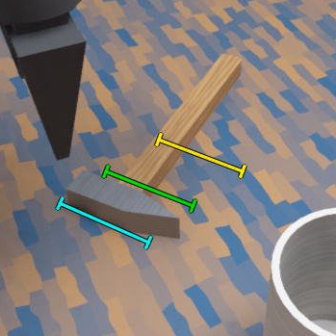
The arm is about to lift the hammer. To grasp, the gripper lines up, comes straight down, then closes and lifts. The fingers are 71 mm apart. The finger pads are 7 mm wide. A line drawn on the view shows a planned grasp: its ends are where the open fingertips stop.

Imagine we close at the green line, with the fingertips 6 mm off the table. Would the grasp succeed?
Yes
